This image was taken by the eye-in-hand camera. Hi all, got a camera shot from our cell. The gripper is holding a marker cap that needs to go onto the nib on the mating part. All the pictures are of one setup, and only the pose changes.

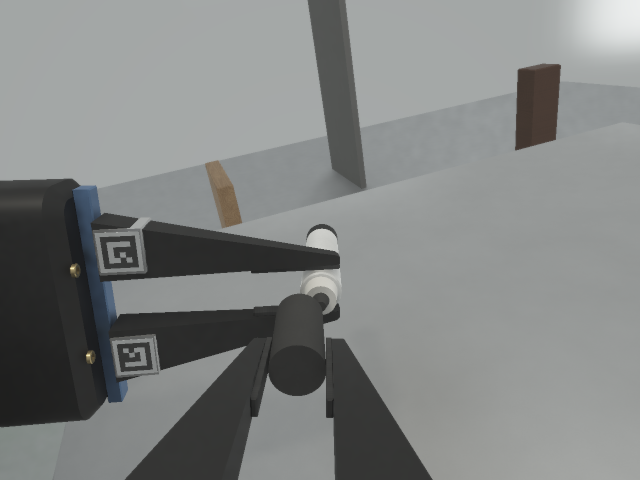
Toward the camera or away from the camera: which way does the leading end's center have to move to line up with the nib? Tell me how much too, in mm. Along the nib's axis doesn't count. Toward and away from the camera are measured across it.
3.0 mm toward
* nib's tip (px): [320, 306]
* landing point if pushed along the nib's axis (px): [299, 312]
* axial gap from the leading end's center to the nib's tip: 1.5 mm

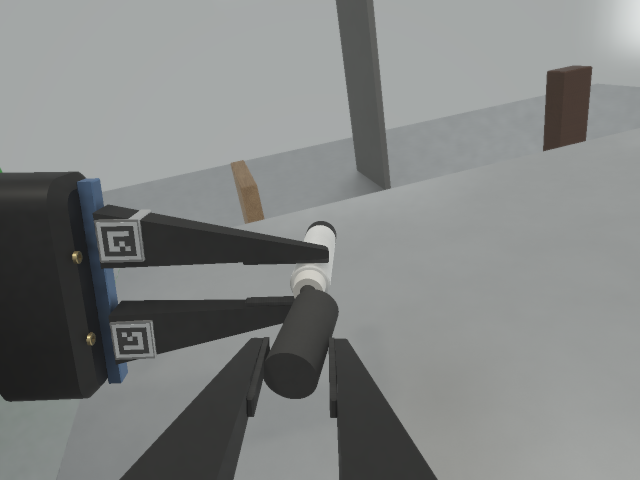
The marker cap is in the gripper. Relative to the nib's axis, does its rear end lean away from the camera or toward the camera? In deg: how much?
9° away
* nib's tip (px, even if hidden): [306, 298]
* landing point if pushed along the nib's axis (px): [317, 298]
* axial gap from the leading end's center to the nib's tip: 9.1 mm

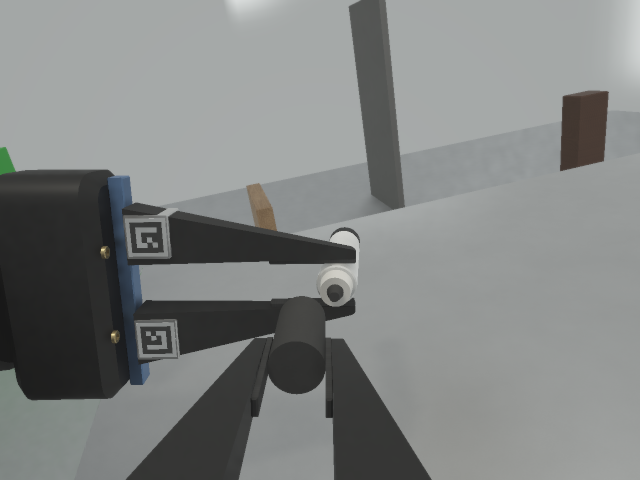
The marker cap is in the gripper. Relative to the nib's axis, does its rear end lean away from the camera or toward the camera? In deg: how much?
1° toward
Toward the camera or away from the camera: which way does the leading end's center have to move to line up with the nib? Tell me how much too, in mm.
8.4 mm toward
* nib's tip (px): [334, 297]
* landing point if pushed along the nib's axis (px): [304, 310]
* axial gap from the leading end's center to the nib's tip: 6.4 mm

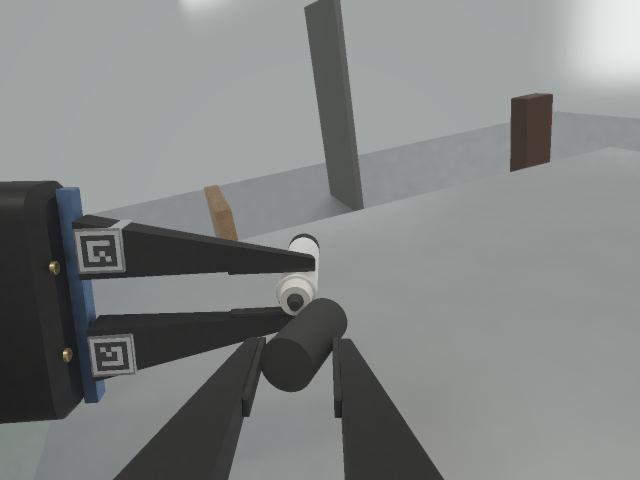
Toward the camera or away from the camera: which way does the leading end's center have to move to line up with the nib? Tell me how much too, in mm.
1.9 mm toward
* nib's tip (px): [294, 306]
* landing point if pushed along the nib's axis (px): [325, 313]
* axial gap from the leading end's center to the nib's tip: 5.8 mm

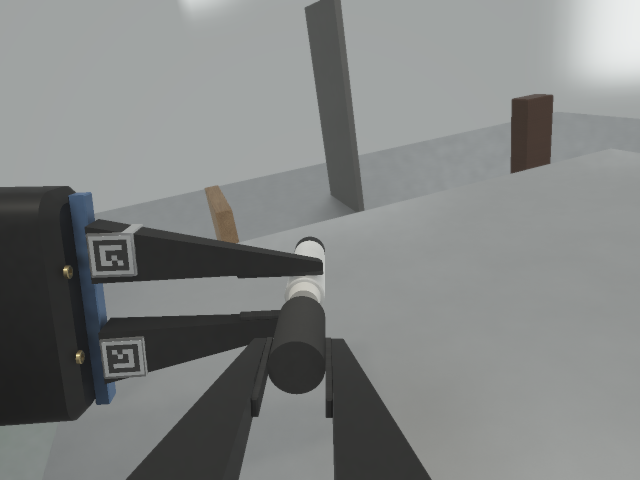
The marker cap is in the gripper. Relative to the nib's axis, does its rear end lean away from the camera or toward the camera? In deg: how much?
0°
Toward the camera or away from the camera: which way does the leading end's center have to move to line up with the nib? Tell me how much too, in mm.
0.0 mm
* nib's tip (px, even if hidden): [303, 309]
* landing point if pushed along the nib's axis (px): [303, 309]
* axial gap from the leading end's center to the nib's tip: 7.3 mm

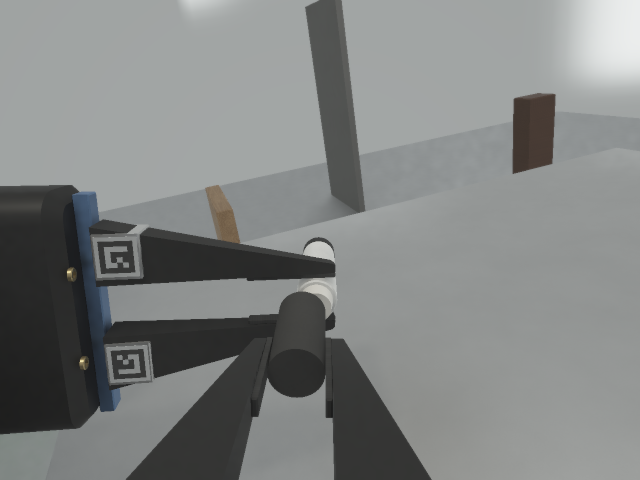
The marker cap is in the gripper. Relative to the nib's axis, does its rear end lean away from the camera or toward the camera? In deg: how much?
6° away
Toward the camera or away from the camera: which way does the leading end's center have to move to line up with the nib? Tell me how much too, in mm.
0.7 mm away
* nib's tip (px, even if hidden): [315, 313]
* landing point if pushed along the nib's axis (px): [302, 310]
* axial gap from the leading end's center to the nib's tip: 1.1 mm

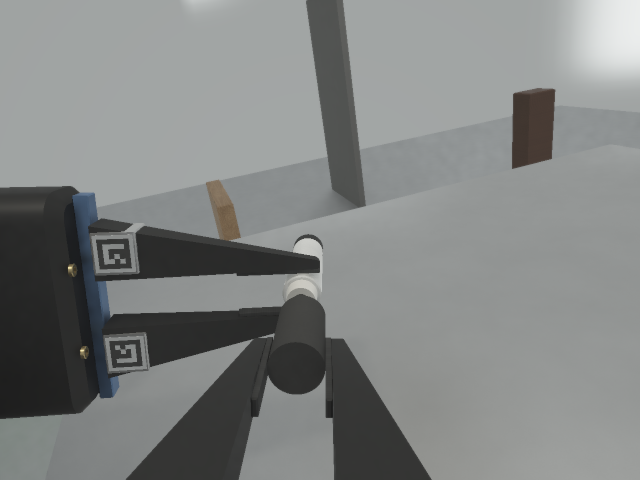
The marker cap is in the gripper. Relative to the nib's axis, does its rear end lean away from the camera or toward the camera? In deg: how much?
0°
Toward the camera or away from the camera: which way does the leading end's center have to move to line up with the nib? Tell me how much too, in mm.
1.5 mm away
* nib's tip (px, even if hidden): [300, 306]
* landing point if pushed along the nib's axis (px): [304, 303]
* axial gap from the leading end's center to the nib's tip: 12.5 mm

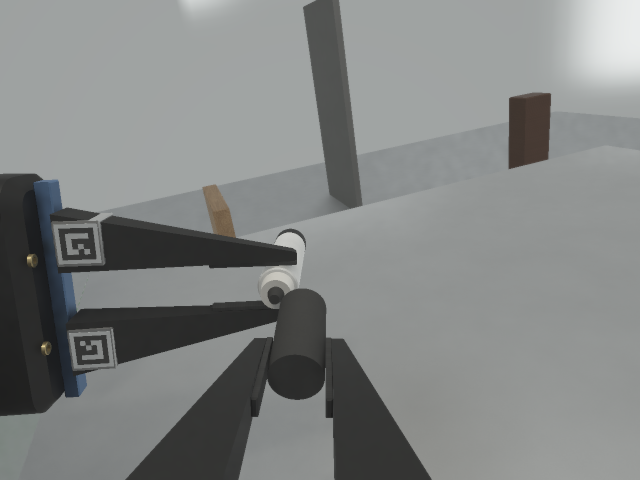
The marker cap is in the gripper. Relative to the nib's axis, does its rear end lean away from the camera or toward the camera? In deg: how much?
11° away
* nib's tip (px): [274, 299]
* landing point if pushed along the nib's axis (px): [303, 302]
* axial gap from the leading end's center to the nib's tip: 5.0 mm
